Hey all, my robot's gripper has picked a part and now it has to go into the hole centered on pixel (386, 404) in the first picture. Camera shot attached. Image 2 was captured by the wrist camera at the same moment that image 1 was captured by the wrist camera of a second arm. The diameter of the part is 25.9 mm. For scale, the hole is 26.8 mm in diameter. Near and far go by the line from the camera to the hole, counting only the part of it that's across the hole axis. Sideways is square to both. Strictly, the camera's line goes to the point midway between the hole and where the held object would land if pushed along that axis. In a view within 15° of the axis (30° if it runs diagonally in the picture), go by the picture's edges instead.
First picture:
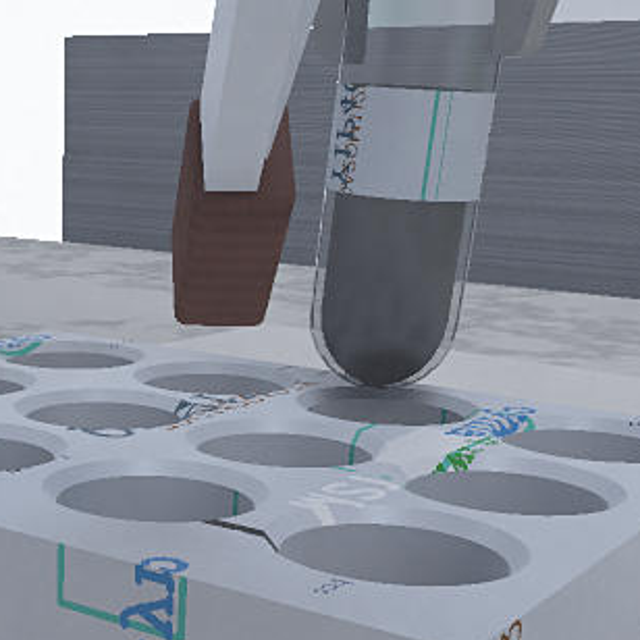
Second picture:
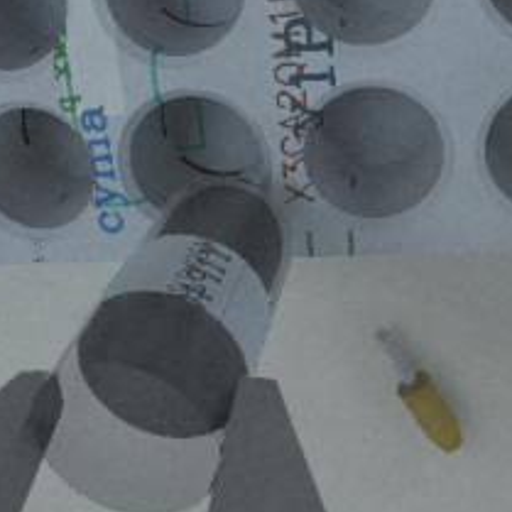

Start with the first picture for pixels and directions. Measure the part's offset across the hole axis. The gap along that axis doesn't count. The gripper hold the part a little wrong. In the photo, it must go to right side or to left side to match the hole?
Right side
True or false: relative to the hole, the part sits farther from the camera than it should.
True
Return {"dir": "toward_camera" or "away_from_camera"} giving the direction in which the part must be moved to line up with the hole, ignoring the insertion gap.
{"dir": "toward_camera"}
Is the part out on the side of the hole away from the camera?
Yes
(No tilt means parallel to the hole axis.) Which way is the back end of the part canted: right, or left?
It's canted right.
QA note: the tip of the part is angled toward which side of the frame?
Left
